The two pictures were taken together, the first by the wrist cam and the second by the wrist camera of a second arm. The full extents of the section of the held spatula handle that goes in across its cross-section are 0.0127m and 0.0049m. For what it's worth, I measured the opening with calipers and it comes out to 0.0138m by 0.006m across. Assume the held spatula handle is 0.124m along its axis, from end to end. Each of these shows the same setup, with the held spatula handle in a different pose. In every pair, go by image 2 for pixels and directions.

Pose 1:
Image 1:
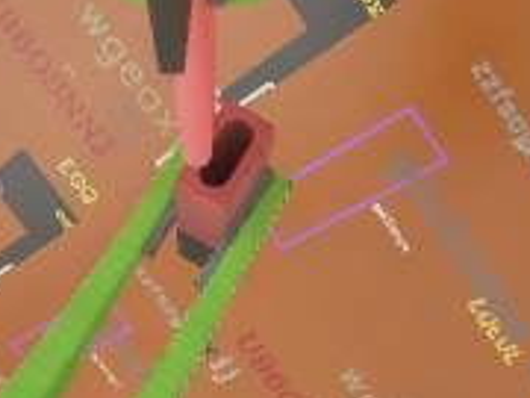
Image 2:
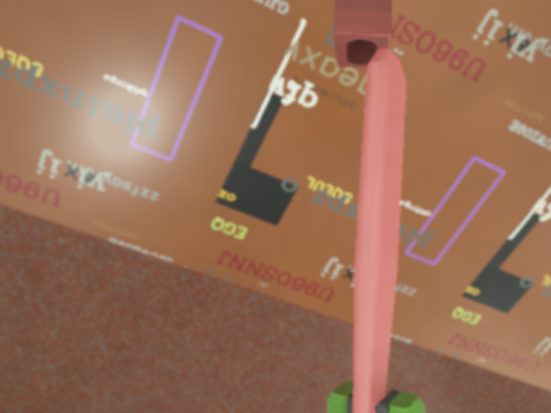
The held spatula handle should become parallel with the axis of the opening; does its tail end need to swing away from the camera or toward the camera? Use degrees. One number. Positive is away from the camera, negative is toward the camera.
4

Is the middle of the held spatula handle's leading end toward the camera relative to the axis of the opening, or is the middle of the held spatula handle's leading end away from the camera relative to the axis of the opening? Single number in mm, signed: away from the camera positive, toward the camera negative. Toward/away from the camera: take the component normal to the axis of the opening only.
0

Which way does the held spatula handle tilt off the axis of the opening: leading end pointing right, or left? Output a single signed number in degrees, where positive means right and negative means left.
1
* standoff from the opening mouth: 0 mm

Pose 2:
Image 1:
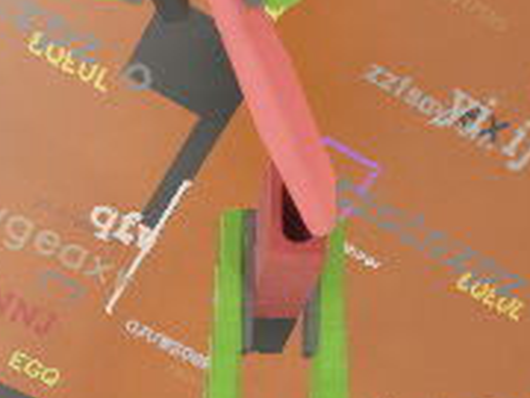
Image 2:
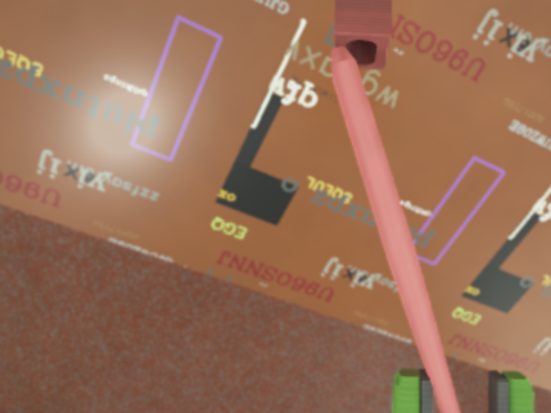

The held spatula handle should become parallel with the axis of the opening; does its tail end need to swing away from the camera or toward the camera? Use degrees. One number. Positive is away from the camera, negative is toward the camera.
2

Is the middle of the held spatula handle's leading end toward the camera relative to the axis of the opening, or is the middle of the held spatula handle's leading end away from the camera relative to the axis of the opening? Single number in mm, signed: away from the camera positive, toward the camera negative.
0

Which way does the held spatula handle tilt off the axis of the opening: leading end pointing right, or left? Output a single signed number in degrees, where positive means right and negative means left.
-19
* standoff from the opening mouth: 1 mm

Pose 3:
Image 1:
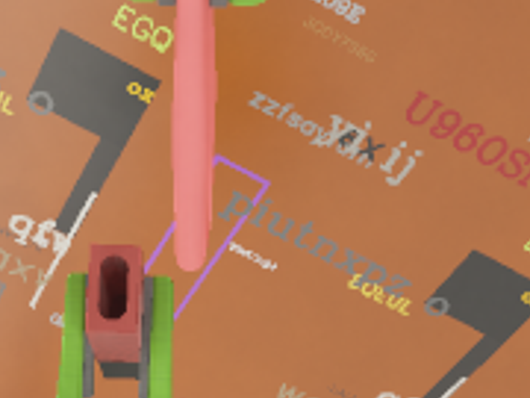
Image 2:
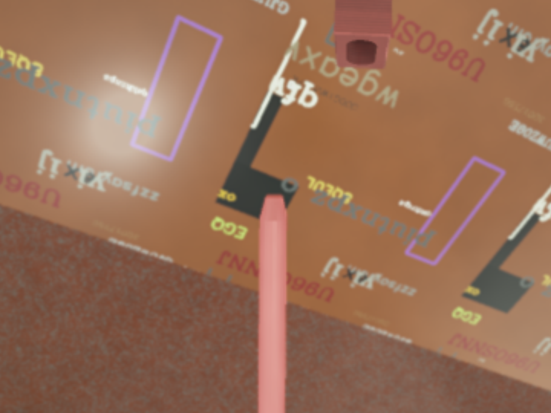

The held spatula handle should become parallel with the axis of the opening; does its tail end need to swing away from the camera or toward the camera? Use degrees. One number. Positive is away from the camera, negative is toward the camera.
-11

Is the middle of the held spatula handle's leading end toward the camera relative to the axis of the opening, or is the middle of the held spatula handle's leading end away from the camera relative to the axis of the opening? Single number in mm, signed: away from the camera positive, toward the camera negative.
2

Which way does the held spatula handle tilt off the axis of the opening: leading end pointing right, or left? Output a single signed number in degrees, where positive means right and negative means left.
-2
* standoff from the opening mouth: 30 mm
